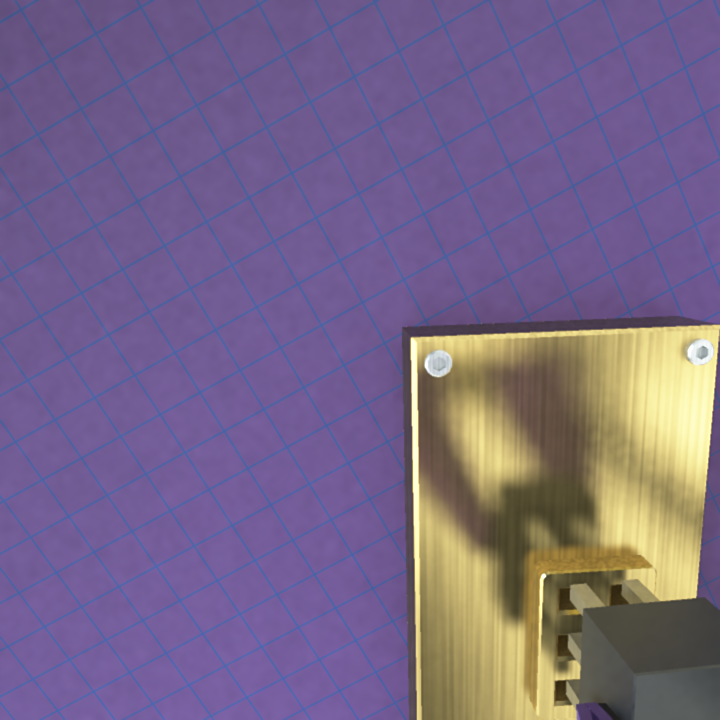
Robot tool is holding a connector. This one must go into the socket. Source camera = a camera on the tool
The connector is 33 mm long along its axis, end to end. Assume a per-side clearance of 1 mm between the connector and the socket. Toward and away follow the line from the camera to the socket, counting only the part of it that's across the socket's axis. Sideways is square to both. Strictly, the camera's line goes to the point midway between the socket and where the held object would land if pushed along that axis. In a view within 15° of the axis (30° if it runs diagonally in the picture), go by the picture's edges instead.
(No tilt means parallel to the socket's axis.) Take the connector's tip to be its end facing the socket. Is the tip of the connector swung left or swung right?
It's swung left.
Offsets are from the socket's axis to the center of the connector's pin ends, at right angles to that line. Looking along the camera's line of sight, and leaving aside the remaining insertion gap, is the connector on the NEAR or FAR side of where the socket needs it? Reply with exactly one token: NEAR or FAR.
NEAR
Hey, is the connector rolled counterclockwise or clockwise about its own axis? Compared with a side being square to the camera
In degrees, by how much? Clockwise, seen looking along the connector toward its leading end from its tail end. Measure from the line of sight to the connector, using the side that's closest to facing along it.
clockwise, 35.6°
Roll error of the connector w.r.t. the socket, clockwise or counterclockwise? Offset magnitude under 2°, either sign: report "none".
none
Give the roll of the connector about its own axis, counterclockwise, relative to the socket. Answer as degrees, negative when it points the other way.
0.0
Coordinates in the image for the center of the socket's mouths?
(596, 645)
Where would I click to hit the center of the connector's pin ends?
(601, 637)
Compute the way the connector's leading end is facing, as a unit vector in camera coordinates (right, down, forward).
[-0.10, -0.19, 0.98]
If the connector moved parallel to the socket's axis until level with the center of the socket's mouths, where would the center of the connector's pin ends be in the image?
(595, 629)
